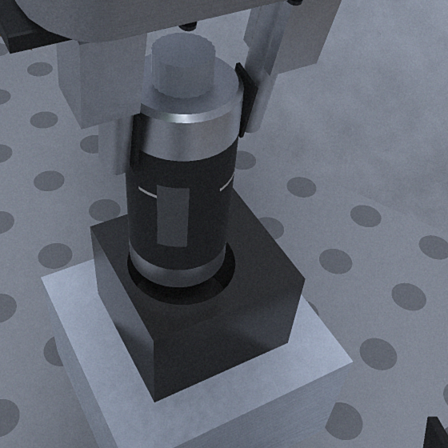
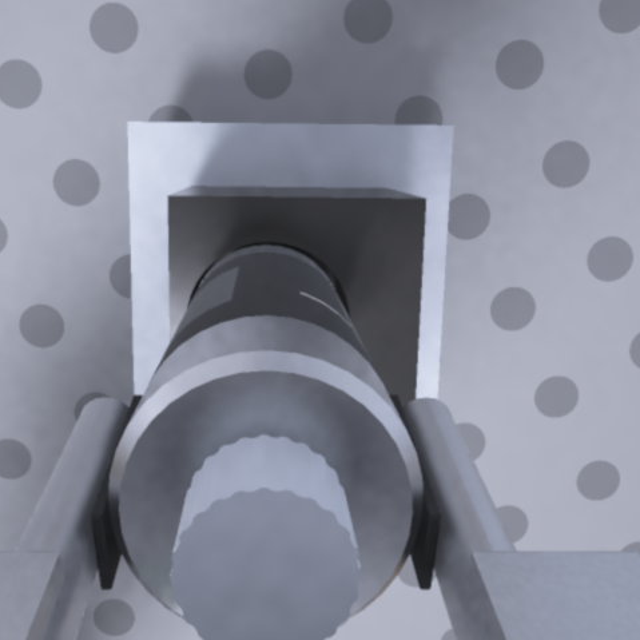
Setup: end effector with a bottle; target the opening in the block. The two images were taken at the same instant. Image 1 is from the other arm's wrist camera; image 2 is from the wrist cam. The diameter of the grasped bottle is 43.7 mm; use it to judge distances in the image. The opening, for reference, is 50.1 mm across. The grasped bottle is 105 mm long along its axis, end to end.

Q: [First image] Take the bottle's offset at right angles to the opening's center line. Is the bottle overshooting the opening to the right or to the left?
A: left
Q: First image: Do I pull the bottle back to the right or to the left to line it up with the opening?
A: right
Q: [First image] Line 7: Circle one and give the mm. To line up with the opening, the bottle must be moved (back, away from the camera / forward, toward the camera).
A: Forward, toward the camera, 2.4 mm
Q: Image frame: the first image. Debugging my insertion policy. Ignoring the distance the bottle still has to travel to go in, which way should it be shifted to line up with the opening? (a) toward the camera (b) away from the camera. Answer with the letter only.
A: a
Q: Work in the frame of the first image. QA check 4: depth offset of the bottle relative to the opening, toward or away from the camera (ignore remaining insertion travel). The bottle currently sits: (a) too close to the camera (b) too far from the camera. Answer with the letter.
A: b
